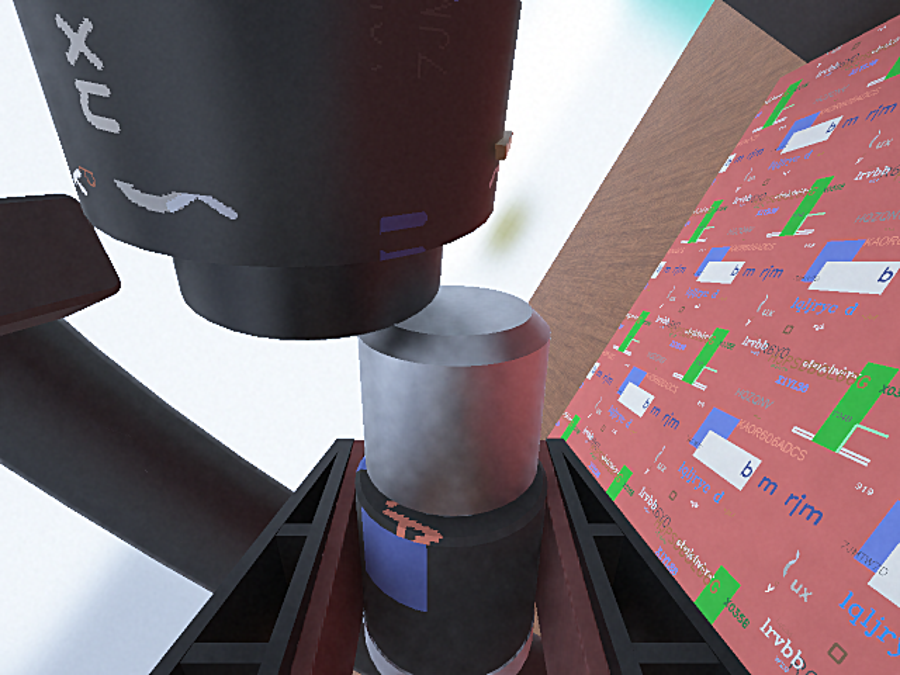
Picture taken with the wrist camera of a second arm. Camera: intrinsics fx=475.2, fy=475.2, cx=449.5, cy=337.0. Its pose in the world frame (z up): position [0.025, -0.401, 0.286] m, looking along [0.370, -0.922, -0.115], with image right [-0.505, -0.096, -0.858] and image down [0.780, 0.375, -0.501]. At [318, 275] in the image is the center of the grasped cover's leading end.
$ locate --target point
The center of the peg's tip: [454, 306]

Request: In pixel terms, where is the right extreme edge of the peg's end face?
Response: [528, 304]

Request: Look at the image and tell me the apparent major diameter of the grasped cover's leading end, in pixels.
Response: 259 px

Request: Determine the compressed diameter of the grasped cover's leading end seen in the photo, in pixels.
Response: 111 px

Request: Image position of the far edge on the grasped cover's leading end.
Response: [329, 231]

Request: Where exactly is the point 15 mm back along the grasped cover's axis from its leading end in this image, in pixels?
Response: [307, 118]

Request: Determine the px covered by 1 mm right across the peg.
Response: 9.7

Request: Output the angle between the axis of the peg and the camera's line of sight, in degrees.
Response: 71.5°

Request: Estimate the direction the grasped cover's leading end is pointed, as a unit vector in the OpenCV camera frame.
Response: [-0.09, 0.84, 0.54]

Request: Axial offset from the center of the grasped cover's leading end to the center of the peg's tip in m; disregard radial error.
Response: 0.0026 m

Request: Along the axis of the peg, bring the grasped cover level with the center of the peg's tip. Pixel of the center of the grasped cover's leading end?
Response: [320, 299]

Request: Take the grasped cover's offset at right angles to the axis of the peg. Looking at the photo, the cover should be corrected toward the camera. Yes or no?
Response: Yes

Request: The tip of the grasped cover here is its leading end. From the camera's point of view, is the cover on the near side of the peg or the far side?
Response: The far side.

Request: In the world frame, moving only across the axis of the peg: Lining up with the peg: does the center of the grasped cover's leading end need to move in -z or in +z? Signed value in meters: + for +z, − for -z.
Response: -0.0124

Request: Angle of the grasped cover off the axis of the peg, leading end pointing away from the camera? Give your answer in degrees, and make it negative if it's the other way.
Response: +11.0

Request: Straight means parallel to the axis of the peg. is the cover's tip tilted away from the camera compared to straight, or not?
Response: yes

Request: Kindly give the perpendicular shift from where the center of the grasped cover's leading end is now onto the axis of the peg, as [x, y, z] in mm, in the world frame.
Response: [-7.1, 0.6, -12.4]

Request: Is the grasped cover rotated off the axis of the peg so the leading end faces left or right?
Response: Left

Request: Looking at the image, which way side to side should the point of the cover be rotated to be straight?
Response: Right

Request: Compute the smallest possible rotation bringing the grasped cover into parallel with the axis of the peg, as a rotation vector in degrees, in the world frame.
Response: [5, 5, 9]

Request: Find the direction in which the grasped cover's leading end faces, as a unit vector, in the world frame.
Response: [0.90, -0.17, -0.41]

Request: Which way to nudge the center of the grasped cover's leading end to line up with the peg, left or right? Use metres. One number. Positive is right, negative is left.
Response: +0.0137
